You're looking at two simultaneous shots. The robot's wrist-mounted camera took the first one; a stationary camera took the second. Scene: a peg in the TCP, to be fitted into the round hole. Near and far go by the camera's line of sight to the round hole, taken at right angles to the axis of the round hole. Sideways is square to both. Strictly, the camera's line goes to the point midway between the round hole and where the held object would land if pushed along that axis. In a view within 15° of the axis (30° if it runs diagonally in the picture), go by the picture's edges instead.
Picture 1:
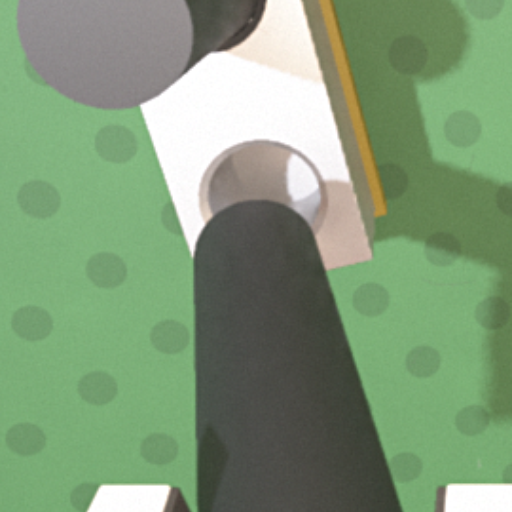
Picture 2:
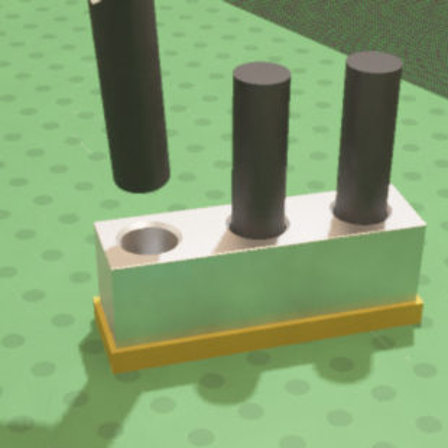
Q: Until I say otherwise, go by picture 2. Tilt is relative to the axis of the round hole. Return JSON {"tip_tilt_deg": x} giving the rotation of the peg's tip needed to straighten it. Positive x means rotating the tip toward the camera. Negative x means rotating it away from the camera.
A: {"tip_tilt_deg": 11}

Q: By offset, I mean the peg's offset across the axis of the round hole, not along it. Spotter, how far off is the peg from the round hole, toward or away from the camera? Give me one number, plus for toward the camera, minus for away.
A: +2 mm

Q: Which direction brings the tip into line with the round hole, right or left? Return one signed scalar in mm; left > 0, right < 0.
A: -2

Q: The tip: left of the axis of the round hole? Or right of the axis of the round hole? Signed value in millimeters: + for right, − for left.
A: -2

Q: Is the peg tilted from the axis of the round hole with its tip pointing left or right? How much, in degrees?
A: right, 3 deg

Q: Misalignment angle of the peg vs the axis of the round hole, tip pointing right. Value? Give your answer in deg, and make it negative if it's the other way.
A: 3
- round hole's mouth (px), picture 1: x=263, y=200
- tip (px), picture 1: x=256, y=255
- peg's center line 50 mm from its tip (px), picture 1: x=276, y=373
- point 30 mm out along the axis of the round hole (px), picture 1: x=246, y=241
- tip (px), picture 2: x=141, y=175
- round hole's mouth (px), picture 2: x=149, y=237
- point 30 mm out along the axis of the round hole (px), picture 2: x=146, y=179
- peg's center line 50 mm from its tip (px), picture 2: x=130, y=76
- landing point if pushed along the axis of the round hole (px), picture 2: x=144, y=240
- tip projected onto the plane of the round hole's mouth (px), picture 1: x=274, y=207
